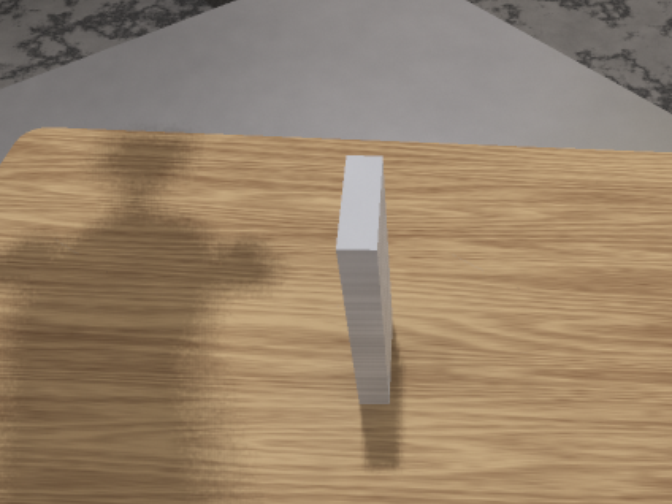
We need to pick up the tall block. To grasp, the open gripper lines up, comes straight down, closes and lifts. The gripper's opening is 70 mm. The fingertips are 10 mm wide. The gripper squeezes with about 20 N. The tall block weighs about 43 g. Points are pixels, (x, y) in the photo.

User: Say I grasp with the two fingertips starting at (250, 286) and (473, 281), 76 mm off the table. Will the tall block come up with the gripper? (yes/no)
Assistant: yes
